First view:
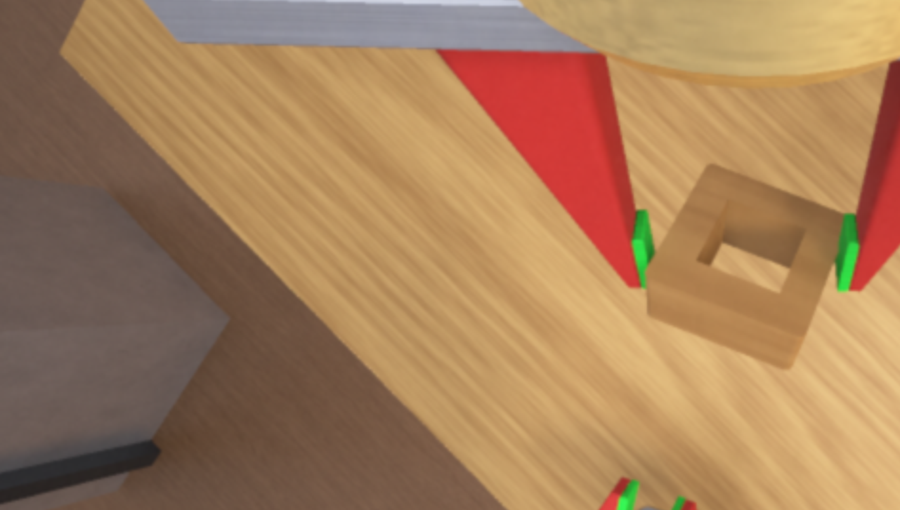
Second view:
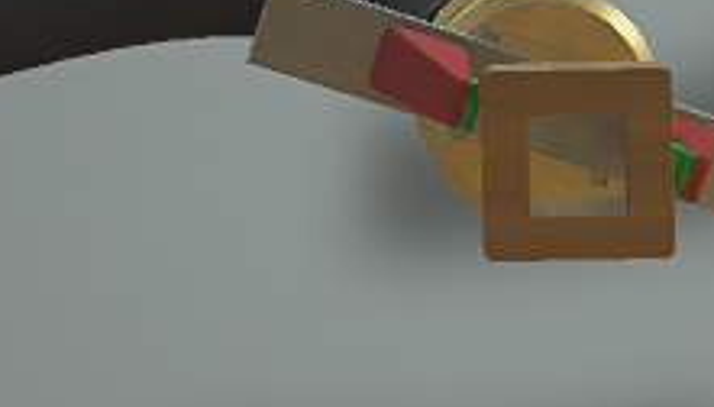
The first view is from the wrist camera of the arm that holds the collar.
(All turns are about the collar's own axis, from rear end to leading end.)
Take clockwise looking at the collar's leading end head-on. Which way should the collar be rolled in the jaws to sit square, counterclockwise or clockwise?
clockwise
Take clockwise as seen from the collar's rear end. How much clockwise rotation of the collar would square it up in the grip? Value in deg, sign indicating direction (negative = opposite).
-20
